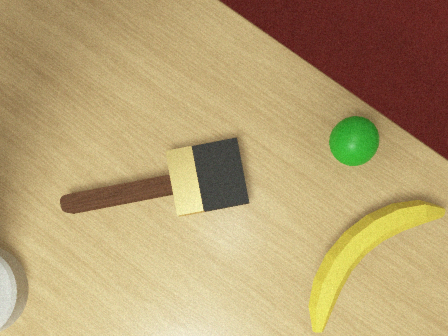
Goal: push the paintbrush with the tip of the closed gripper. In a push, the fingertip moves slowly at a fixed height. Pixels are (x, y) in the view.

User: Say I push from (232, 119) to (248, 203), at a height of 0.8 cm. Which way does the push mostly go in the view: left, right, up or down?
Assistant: down

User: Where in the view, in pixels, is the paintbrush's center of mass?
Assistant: (177, 183)

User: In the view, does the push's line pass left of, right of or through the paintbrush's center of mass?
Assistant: Right of it

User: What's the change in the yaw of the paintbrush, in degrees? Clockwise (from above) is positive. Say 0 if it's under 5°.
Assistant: 35
